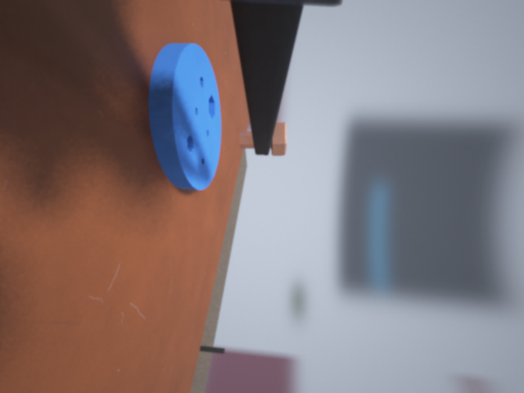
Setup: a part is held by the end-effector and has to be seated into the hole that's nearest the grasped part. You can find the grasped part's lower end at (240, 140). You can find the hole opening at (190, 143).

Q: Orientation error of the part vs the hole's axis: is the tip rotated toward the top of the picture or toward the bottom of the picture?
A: Down
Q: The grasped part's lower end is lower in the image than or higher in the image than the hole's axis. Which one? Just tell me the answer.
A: Higher
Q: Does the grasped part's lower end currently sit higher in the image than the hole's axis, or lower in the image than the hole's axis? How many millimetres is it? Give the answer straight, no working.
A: Higher, 4 mm
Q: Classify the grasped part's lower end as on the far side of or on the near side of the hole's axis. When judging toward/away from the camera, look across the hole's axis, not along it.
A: Near side
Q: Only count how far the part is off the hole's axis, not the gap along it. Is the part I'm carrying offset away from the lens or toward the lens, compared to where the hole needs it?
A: It's offset toward the lens.
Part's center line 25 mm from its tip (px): (279, 139)
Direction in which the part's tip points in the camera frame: [-1.00, 0.00, 0.05]
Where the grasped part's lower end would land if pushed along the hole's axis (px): (187, 138)
